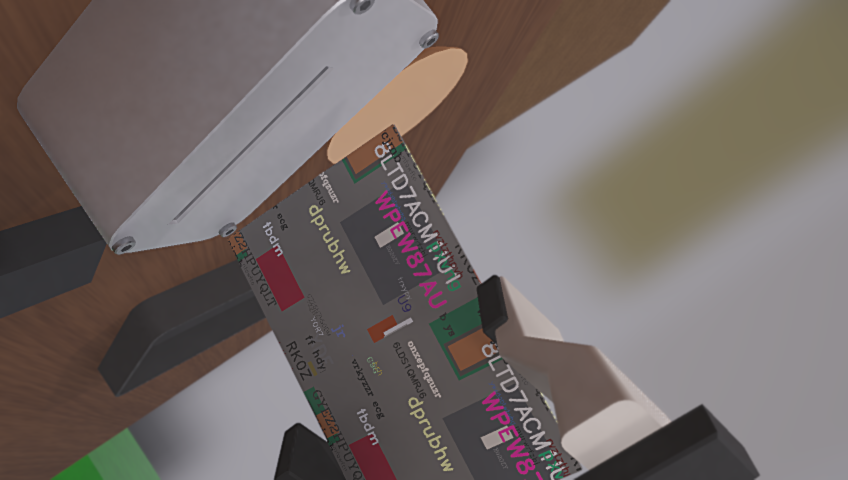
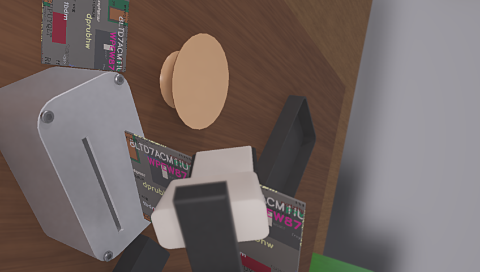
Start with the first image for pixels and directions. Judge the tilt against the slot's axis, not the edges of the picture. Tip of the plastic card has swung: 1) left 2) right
2
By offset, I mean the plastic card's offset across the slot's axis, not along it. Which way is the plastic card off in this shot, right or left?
It's off to the right.
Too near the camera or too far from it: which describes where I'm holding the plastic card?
Too far from it.
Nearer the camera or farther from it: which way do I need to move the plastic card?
Nearer the camera.
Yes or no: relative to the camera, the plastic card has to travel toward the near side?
Yes
